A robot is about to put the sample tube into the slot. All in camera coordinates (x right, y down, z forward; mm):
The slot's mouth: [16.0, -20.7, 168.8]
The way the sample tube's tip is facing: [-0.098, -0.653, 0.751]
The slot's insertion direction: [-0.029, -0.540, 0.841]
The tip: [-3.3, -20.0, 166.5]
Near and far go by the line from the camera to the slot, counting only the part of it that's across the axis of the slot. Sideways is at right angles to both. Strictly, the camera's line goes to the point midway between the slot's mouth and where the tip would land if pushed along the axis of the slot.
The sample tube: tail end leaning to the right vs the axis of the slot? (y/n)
Yes
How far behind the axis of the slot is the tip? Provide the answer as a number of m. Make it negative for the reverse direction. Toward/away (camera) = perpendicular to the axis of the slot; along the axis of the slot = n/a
-0.0035
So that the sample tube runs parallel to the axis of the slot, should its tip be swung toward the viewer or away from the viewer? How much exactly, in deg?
8.8° away
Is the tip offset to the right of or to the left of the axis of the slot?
Left
